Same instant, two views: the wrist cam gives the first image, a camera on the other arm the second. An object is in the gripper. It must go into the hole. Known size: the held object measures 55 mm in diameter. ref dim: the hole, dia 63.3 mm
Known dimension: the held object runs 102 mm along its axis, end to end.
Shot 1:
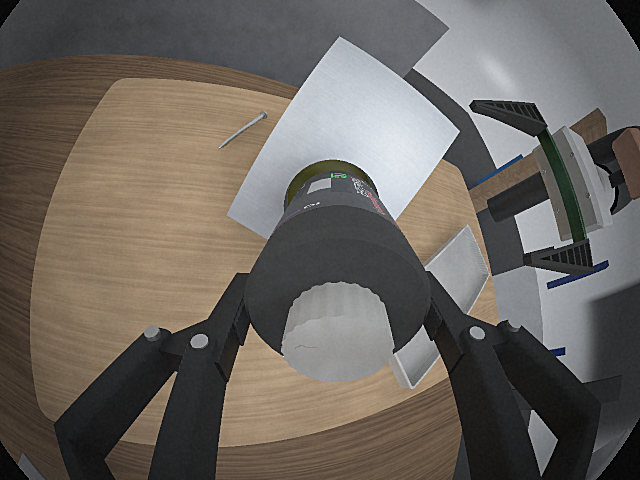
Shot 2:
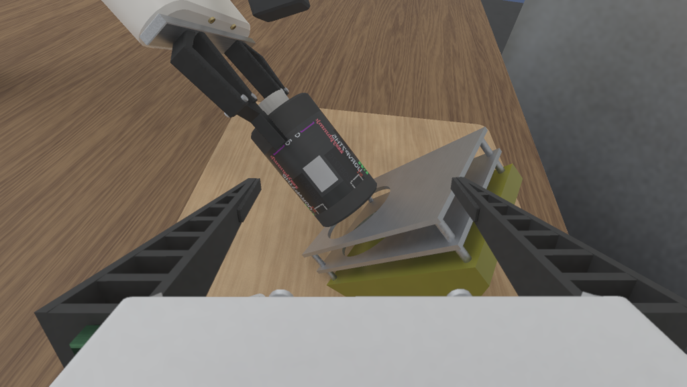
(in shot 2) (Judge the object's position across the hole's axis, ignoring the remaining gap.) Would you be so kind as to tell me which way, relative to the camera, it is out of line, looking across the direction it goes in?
Toward the camera
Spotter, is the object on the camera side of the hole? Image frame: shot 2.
Yes
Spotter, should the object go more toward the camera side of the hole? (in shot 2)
No
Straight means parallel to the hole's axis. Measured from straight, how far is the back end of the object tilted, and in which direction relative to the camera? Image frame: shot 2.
4°, away from the camera
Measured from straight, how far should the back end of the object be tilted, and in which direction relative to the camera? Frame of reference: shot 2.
4°, toward the camera
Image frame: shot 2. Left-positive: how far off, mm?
2 mm
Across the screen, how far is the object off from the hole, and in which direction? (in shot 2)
2 mm to the left
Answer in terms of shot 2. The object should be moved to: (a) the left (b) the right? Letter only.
b
